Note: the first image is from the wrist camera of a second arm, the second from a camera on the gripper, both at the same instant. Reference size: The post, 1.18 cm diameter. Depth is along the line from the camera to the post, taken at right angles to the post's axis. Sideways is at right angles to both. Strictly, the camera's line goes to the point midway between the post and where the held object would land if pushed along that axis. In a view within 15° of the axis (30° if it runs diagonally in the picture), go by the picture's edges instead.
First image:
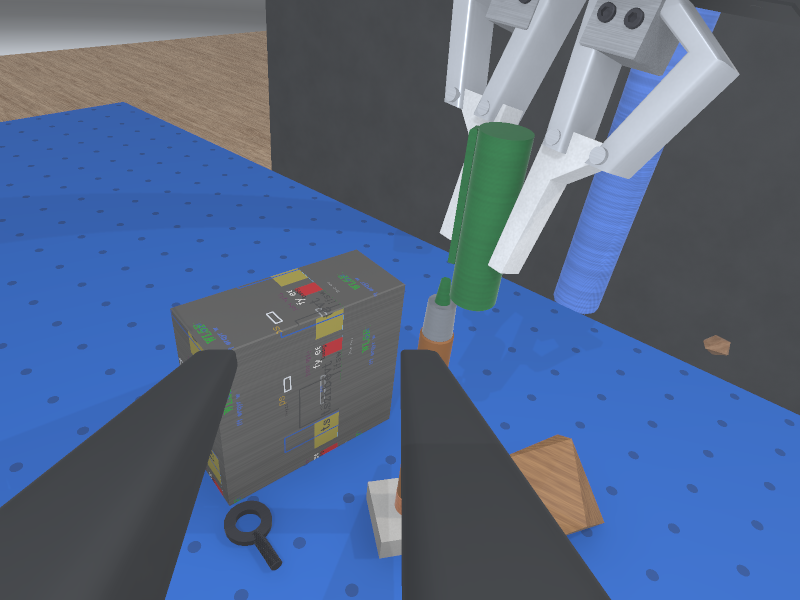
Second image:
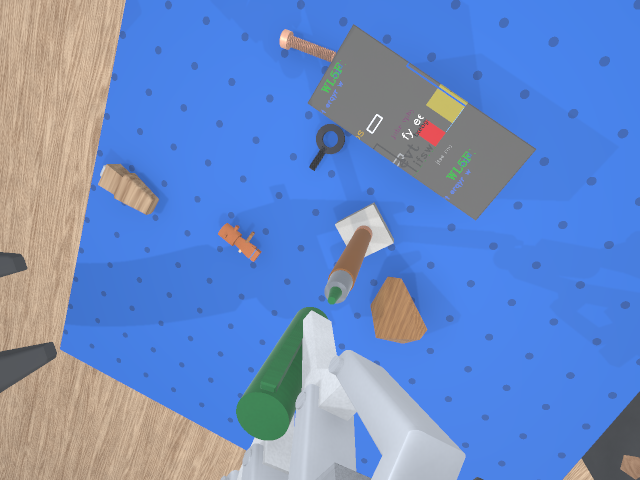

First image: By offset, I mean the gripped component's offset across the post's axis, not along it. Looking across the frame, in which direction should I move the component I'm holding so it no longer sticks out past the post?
To the left.
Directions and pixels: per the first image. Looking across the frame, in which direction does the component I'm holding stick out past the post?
To the right.
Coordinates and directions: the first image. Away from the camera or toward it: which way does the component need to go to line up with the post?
away
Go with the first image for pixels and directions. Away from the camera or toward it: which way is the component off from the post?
toward
